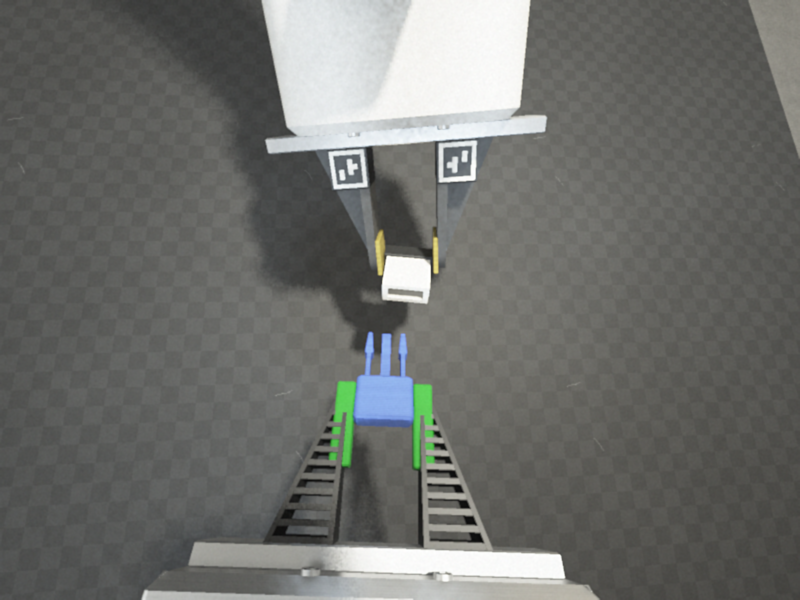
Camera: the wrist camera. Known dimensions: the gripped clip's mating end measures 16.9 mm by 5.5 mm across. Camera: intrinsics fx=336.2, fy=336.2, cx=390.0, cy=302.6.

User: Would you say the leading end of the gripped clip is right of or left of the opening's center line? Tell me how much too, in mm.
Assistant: left, 6 mm
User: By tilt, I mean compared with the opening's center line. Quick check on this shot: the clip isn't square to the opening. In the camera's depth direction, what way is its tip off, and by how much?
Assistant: Toward the camera, 3°
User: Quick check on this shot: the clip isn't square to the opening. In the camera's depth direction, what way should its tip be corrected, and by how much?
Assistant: Away from the camera, 3°
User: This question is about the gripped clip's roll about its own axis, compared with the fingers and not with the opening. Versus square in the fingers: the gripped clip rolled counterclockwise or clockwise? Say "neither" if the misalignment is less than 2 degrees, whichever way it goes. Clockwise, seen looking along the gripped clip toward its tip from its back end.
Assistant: neither
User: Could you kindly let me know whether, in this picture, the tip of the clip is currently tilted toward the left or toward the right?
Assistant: The tip is tilted toward the left.
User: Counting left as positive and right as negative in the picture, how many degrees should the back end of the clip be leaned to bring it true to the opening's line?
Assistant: 4°
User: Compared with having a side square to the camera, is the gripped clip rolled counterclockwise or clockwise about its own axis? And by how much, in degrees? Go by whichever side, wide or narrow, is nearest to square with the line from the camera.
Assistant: 0 degrees
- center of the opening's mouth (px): [405, 294]
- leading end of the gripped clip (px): [386, 337]
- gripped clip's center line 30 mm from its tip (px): [383, 403]
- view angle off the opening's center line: 43 degrees
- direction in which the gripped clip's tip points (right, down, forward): [0.02, -0.74, 0.67]
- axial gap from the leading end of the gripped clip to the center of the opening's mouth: 27 mm
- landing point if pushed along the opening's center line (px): [392, 294]
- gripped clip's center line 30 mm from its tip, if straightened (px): [378, 401]
